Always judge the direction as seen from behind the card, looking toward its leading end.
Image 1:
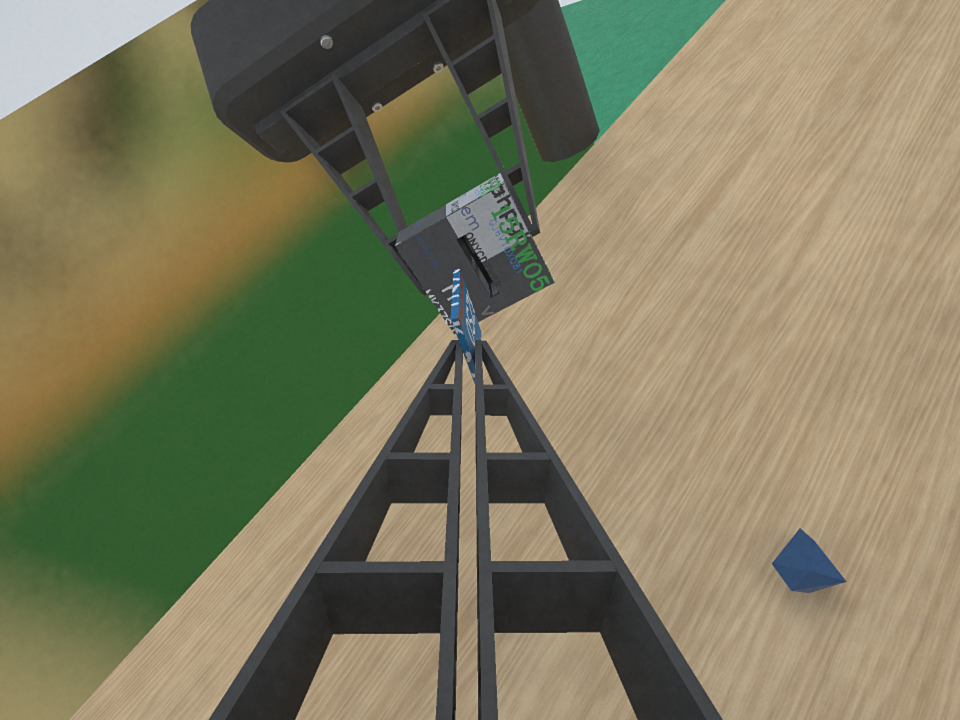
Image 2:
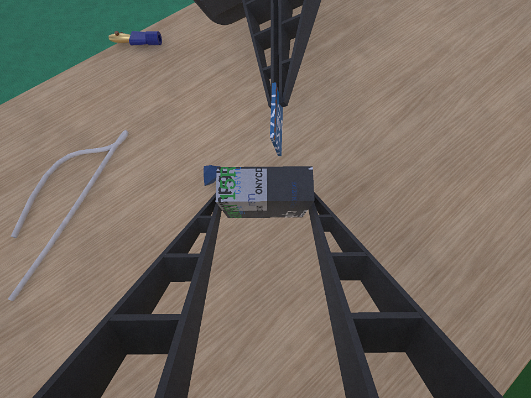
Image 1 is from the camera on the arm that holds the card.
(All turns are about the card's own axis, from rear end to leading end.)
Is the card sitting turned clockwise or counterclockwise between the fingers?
counterclockwise
